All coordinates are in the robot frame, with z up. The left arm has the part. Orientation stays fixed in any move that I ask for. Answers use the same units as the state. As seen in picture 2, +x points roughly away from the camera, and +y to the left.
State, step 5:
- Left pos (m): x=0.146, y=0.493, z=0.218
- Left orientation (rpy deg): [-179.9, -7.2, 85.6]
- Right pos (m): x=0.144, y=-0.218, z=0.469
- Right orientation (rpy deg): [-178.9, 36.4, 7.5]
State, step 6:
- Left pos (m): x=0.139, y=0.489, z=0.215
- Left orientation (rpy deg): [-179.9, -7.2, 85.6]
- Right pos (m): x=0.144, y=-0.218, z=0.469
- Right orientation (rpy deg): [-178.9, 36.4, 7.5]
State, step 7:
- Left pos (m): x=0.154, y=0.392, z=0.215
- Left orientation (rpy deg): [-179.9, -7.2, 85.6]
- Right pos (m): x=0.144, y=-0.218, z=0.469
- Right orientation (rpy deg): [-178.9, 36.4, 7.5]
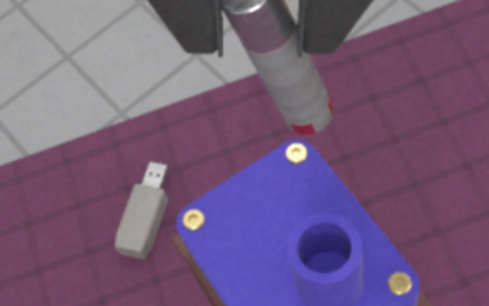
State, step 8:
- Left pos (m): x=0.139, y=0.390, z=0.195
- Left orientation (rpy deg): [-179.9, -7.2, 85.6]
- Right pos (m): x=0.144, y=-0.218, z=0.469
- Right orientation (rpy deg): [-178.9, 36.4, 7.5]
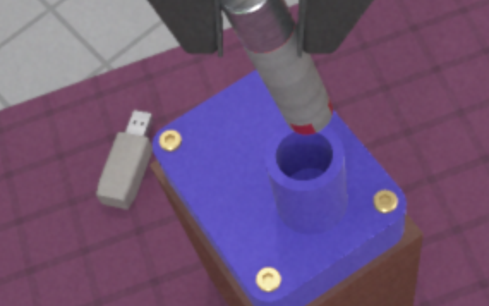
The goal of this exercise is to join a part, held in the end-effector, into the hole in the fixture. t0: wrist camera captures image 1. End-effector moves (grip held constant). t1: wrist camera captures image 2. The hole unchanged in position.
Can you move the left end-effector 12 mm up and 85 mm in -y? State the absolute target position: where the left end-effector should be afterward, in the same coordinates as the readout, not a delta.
x=0.139, y=0.305, z=0.207

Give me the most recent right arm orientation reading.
[-178.9, 36.4, 7.5]

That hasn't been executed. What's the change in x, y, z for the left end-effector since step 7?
x=-0.015, y=-0.002, z=-0.020
